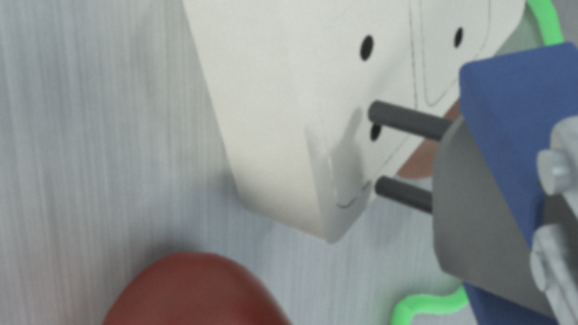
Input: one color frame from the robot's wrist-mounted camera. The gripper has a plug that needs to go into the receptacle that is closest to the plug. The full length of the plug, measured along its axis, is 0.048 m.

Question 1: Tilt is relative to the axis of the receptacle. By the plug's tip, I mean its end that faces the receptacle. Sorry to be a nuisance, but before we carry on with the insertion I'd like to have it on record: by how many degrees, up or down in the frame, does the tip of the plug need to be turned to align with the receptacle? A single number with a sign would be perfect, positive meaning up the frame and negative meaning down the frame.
-2°
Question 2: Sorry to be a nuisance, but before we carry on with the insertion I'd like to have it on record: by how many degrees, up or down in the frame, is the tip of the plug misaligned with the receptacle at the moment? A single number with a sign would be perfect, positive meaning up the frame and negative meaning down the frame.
+2°
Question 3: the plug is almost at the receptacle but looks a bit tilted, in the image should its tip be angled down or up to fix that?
its tip should be angled down.
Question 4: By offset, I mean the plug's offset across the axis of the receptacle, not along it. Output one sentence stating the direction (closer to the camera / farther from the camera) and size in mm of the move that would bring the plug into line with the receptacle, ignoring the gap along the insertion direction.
Move it 4.1 mm closer to the camera.
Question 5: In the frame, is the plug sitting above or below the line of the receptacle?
Below
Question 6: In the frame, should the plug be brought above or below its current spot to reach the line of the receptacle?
Above
